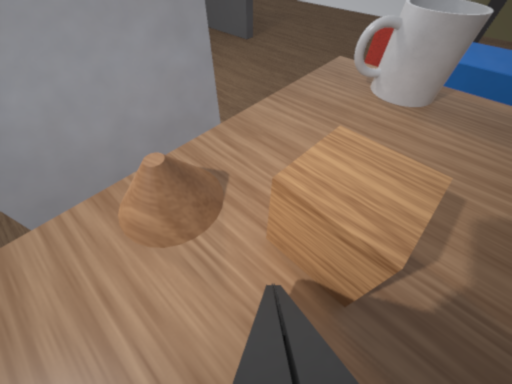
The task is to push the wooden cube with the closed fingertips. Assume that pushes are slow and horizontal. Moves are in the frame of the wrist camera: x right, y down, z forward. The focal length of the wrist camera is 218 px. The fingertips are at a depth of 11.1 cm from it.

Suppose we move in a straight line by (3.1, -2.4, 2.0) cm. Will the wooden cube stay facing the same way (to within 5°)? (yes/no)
yes

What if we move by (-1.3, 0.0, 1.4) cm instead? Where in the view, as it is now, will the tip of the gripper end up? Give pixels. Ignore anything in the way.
(247, 287)

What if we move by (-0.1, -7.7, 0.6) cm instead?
(269, 149)

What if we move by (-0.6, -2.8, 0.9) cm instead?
(261, 240)

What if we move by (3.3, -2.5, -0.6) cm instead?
(342, 254)
